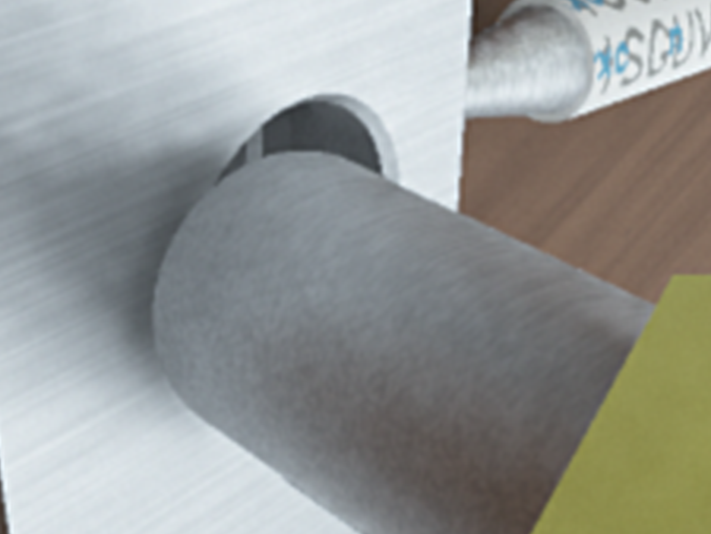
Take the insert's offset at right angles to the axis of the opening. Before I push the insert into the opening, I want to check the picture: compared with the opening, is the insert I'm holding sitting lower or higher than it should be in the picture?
lower
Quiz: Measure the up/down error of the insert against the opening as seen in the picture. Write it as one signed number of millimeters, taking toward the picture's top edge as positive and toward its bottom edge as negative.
-4.0 mm
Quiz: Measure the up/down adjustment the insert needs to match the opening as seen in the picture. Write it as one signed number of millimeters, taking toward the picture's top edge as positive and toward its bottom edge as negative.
+4.0 mm
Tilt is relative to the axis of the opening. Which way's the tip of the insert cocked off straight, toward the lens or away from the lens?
Away
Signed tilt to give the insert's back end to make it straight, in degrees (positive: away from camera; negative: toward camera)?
+18°
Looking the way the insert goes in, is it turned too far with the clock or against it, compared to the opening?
Against it
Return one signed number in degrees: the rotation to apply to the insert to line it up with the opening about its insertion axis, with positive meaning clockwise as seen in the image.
2
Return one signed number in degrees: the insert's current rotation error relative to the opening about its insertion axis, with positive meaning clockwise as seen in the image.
-2
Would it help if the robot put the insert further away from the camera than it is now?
Yes
